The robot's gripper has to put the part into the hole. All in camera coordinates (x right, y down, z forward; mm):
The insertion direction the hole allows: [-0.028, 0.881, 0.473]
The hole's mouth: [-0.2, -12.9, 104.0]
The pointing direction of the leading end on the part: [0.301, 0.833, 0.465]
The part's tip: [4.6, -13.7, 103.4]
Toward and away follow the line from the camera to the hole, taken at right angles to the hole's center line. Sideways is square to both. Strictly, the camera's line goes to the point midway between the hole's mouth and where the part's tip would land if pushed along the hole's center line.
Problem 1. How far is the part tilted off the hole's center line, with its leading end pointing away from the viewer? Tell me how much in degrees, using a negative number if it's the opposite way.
+2
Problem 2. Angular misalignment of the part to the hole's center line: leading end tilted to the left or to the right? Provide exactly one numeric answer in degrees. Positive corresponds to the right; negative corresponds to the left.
+19
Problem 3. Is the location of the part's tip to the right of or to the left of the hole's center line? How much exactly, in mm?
Right, 4.8 mm
